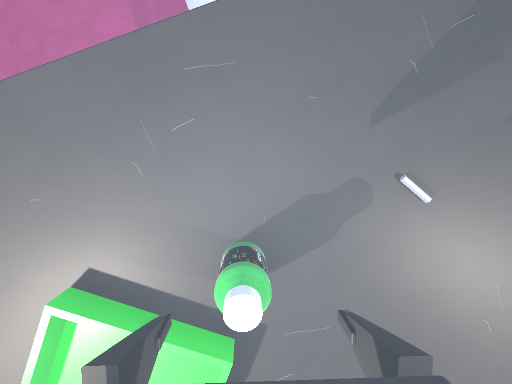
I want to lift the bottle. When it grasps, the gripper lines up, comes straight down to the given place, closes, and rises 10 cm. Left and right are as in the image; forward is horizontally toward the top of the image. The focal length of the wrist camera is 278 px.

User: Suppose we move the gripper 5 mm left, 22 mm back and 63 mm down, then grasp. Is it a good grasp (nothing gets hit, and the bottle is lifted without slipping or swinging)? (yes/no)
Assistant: yes

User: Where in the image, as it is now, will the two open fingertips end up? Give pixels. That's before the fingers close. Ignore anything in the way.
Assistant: (187, 300) and (304, 297)

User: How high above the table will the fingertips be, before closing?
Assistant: 76 mm

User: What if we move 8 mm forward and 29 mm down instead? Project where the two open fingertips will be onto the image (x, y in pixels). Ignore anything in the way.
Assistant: (183, 282) and (323, 279)

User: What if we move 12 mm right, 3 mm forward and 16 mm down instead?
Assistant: (199, 298) and (348, 295)

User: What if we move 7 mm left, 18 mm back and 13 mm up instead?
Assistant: (151, 368) and (330, 362)

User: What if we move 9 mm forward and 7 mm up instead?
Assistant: (167, 310) and (342, 306)

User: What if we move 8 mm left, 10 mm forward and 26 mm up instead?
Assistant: (137, 331) and (339, 325)

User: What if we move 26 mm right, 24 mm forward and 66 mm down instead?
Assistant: (227, 241) and (343, 239)

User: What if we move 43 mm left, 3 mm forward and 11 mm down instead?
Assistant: (100, 304) and (258, 300)

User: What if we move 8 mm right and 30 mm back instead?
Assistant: (188, 369) and (349, 364)
